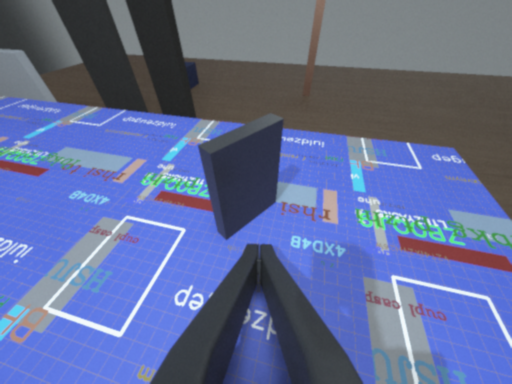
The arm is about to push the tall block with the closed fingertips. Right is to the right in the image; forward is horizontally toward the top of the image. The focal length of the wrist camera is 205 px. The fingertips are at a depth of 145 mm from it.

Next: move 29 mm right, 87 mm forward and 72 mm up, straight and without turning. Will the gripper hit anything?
Yes

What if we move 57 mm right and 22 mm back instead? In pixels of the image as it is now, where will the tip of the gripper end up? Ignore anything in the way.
(350, 290)

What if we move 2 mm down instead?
(259, 258)
